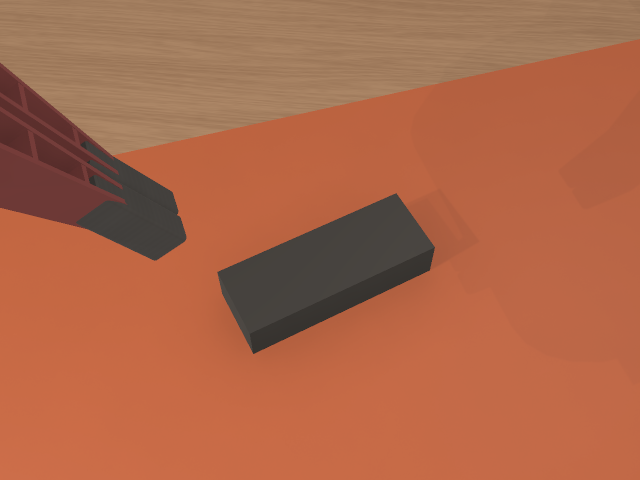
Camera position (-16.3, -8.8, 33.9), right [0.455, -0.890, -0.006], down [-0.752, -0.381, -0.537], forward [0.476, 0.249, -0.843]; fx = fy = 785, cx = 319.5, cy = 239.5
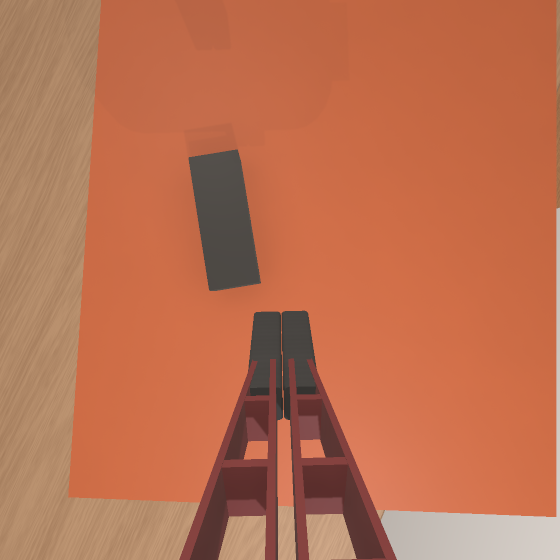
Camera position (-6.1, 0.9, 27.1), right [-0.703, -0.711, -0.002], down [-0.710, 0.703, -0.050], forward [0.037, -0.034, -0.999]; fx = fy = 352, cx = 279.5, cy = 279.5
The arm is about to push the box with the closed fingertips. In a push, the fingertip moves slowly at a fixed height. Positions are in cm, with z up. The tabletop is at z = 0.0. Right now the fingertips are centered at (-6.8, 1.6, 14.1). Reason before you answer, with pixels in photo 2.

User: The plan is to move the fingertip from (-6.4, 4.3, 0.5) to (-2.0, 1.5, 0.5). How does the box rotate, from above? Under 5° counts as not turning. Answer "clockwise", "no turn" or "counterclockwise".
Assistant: Center of mass: (225, 222)
Path: (251, 333) to (237, 265)
Looking along the push, its line passes 0.1 cm right of the center of mass.
That leaves almost no lever to turn it.
Answer: no turn
